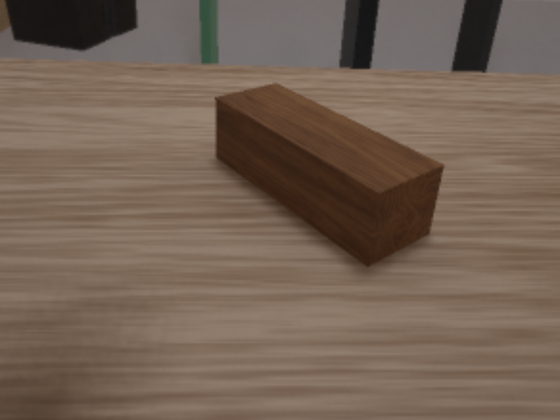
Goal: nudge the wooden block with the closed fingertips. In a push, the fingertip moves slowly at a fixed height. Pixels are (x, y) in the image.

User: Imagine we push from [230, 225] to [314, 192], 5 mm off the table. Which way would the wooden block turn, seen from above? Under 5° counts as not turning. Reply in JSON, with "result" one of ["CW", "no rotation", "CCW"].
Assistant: {"result": "CCW"}
